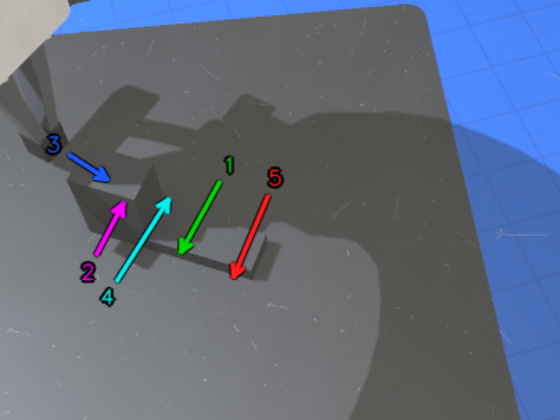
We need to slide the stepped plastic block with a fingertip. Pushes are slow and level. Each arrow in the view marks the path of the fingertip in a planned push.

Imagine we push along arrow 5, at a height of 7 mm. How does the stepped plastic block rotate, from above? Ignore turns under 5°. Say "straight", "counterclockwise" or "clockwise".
clockwise

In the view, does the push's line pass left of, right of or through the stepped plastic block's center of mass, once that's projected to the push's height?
Right of it

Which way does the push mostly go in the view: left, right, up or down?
down

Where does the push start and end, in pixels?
From (267, 196) to (233, 276)
